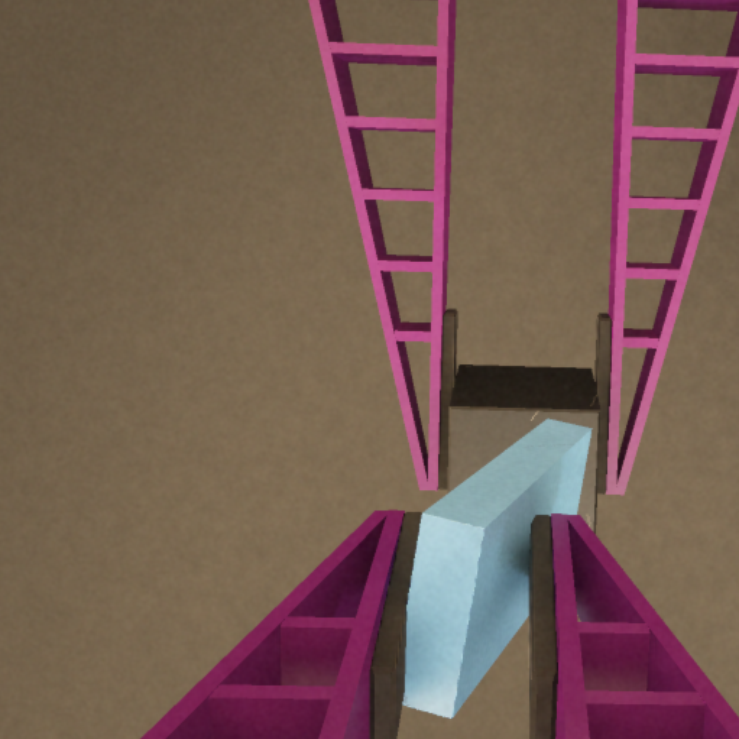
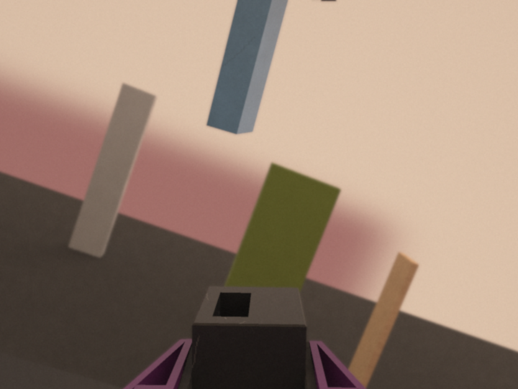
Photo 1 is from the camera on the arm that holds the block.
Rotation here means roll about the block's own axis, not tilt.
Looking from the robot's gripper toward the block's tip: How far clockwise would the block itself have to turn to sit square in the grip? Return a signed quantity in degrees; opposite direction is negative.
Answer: -8
